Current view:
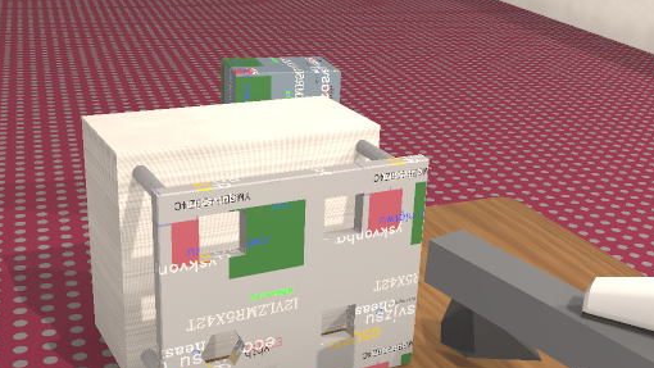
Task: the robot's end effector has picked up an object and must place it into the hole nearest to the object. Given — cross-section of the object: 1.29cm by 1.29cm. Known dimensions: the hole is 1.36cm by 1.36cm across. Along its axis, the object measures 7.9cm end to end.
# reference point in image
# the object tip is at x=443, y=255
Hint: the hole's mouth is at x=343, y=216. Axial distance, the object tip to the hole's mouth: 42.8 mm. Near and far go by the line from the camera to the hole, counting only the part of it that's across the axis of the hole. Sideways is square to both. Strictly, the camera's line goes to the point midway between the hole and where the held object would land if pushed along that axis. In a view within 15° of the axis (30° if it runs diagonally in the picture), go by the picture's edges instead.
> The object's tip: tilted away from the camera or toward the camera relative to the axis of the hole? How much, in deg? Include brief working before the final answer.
If it were straight, the object would be seen about 43° from end-on
It's seen about 54° from end-on
Its back end leans 54 - 43 = 11° away from the camera, so its tip points toward the camera
So: 11 degrees toward
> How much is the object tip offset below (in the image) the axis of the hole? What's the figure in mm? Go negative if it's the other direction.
-7.6
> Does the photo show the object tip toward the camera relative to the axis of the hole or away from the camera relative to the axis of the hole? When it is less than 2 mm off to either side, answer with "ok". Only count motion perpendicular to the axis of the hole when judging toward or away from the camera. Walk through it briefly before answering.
Tip at x=443, y=255, hole at x=343, y=216
Gap along the axis ≈ 42.8 mm
Pushed straight in, it lands at x=366, y=202
Its miss has a component of 10.3 px away from the camera
Scale that way ≈ 2.55 px/mm
Offset = 10.3 / 2.55 = 4.0 mm
So: Away
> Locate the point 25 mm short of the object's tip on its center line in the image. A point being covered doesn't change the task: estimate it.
x=511, y=293
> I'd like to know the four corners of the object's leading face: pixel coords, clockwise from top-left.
x=429, y=239, x=462, y=229, x=456, y=270, x=423, y=281
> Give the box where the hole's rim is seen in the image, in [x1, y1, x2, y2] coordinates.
[323, 193, 363, 239]
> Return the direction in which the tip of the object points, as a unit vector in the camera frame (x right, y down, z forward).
[-0.65, -0.36, 0.66]
